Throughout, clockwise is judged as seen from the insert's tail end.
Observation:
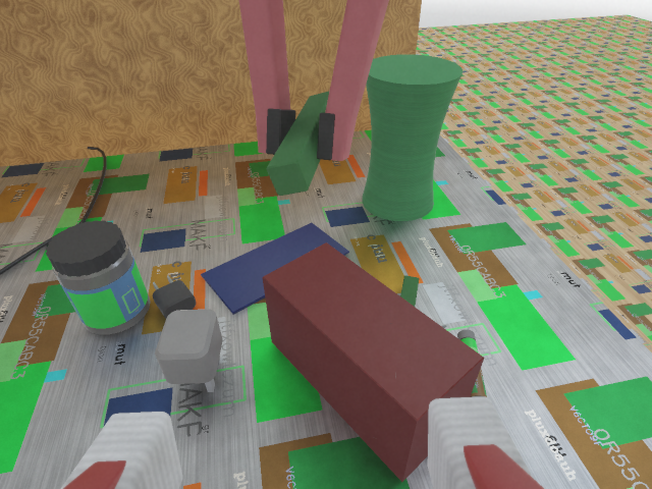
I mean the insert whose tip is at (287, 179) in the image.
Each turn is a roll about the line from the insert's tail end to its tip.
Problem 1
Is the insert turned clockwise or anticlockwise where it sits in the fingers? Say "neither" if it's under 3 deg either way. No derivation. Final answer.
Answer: clockwise
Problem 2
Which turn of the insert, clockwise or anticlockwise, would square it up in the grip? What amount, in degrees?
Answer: anticlockwise, 17 deg
